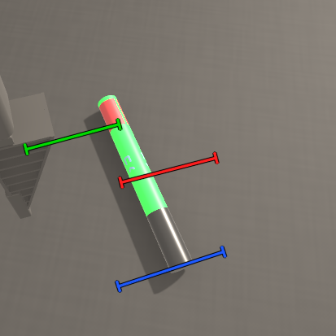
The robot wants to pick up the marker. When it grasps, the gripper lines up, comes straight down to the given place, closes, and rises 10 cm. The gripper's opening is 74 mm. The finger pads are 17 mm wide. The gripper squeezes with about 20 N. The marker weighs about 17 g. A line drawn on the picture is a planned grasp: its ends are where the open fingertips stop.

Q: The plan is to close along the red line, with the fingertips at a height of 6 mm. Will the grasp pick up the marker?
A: Yes
